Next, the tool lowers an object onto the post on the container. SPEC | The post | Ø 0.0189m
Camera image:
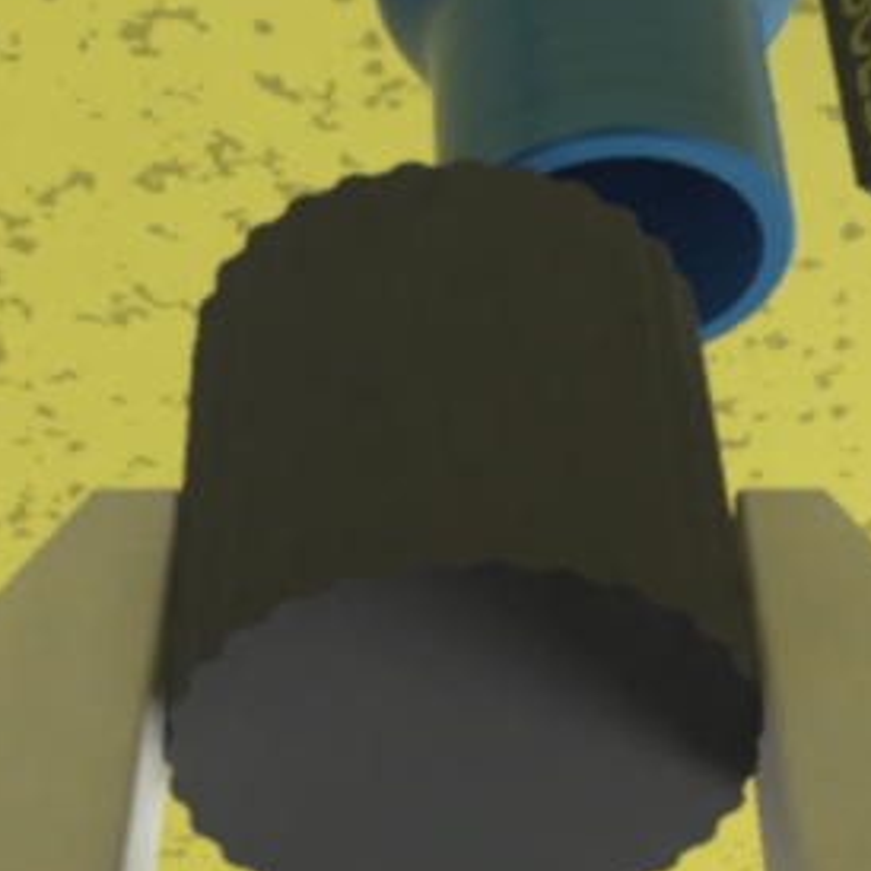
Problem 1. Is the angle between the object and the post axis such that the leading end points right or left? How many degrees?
left, 1 deg
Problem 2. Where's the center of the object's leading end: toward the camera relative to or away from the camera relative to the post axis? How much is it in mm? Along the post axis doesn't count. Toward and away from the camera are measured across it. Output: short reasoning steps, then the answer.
Leading end at (446, 356), post at (617, 258)
Gap along the axis ≈ 7.5 mm
Pushed straight on, it lands at (442, 243)
Its miss has a component of 26.8 px toward the camera
Scale that way ≈ 12.75 px/mm
Offset = 26.8 / 12.75 = 2.1 mm
So: toward, 2.1 mm
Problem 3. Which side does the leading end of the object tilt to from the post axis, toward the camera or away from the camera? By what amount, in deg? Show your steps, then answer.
If it were straight, the object would be seen about 51° from end-on
It's seen about 44° from end-on
Its rear end leans 51 - 44 = 7° toward the camera, so its leading end points away from the camera
So: away, 7 deg
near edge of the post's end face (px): (614, 131)
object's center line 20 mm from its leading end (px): (461, 676)
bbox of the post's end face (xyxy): [437, 131, 796, 370]
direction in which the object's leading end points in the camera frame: [-0.04, -0.69, 0.73]
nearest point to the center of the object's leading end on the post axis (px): (628, 370)
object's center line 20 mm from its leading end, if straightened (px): (459, 709)
